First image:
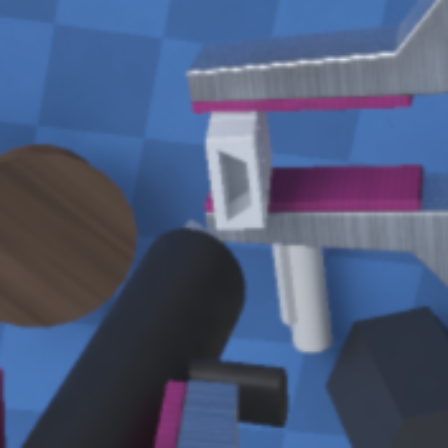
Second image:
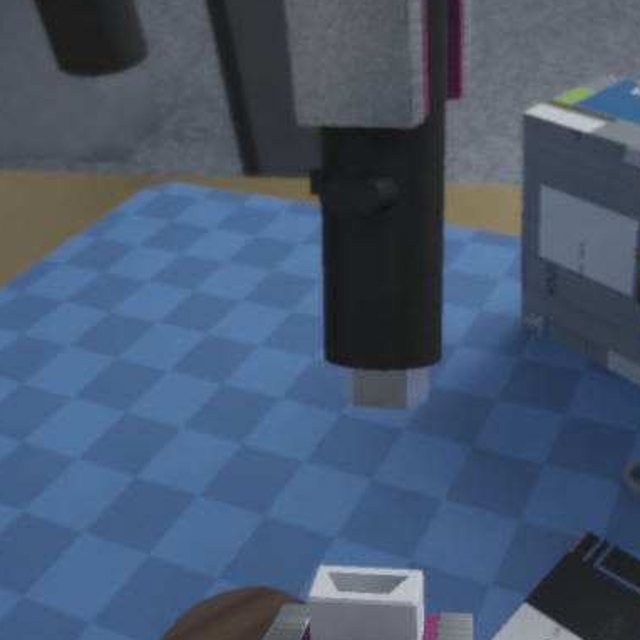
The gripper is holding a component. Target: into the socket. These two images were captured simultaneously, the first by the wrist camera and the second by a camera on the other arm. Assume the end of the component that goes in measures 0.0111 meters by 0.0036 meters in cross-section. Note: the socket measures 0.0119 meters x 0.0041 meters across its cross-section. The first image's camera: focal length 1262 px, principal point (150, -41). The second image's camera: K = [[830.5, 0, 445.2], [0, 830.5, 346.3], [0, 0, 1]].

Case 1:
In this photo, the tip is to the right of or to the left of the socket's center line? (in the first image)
Left
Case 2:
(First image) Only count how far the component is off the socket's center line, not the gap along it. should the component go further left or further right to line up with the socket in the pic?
further right
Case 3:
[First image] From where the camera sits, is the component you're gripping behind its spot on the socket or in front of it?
In front
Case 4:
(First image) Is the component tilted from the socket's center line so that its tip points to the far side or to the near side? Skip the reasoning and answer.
Near side
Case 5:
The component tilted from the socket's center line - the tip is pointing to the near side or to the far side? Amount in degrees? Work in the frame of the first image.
Near side, 2°
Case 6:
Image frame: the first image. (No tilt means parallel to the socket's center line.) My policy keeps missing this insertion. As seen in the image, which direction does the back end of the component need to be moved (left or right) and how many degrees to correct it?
Right, 10 degrees
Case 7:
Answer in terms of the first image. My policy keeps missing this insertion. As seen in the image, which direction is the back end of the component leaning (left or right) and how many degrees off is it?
Left, 10 degrees
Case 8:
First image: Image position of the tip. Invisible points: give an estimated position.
(207, 258)
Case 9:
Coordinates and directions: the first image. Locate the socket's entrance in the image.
(235, 185)
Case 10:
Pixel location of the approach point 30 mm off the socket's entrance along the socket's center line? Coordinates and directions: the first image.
(220, 291)
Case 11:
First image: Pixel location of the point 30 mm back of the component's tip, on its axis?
(130, 397)
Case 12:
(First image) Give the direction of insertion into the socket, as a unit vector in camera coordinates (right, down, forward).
[0.13, -0.28, 0.95]
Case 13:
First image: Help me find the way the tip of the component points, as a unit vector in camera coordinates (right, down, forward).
[0.31, -0.28, 0.91]
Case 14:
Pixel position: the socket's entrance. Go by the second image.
(365, 583)
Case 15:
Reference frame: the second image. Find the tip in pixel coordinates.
(382, 404)
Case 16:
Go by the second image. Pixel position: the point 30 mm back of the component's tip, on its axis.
(382, 164)
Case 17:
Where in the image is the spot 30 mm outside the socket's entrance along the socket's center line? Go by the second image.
(353, 391)
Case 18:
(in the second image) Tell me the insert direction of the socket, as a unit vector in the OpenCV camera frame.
[0.01, 0.92, 0.40]
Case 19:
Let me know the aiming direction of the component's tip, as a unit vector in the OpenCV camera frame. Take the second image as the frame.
[-0.02, 0.97, 0.22]
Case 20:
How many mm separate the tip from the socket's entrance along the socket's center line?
27.5 mm
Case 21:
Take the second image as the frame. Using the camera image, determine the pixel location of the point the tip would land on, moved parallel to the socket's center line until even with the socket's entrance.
(391, 577)
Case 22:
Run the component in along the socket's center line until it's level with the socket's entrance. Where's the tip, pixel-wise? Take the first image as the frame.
(223, 165)
